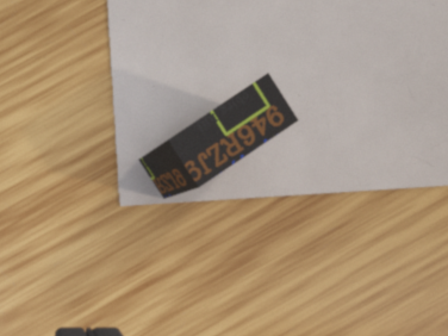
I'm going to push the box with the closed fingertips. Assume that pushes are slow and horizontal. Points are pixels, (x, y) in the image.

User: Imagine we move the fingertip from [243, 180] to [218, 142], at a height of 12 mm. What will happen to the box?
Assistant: It slides, and turns counterclockwise by about 10° (seen from above).
